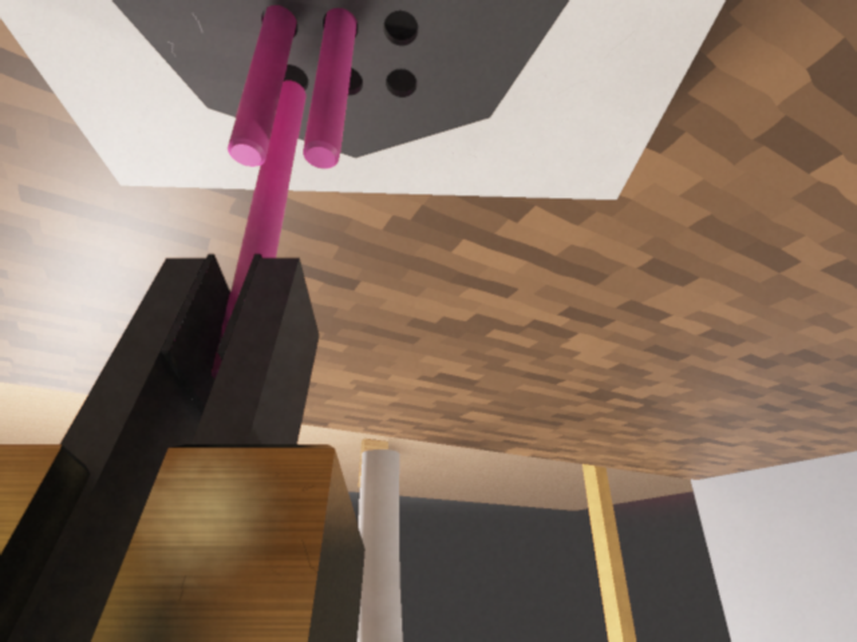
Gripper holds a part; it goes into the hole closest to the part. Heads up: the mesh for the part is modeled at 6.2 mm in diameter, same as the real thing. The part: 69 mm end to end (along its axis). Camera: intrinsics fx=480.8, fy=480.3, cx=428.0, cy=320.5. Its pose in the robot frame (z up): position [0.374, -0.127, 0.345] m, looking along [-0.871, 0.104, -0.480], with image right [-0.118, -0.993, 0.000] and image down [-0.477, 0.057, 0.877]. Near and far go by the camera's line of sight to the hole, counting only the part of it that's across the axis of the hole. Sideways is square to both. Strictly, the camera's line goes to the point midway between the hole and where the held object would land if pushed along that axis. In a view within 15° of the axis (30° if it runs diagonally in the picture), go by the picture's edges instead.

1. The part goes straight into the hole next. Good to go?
Yes. It's lined up and straight, so guide it straight in.

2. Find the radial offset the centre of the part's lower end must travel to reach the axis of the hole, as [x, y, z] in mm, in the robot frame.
[0.1, 0.5, 0.0]

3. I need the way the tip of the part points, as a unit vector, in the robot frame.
[0.00, 0.00, -1.00]

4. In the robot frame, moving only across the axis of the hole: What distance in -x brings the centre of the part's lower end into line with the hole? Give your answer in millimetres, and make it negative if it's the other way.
0

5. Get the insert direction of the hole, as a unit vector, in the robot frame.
[0.00, 0.00, -1.00]
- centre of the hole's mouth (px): (292, 79)
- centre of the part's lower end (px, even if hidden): (292, 91)
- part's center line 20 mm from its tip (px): (278, 155)
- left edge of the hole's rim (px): (275, 73)
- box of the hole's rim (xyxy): [275, 64, 308, 93]
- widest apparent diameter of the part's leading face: 23 px
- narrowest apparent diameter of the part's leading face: 17 px
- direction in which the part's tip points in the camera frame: [0.00, -0.88, 0.48]
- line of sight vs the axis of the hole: 37 deg
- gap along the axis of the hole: 4 mm
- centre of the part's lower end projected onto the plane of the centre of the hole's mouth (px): (294, 79)
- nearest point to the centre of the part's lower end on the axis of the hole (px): (289, 91)
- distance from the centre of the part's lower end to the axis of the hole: 1 mm
